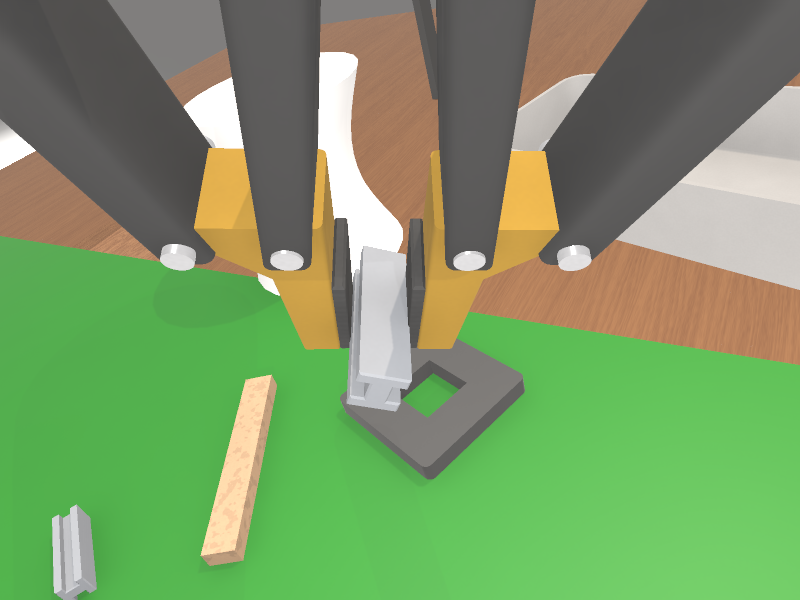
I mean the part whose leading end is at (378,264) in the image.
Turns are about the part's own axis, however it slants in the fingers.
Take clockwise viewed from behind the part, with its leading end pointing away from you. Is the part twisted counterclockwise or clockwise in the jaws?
clockwise
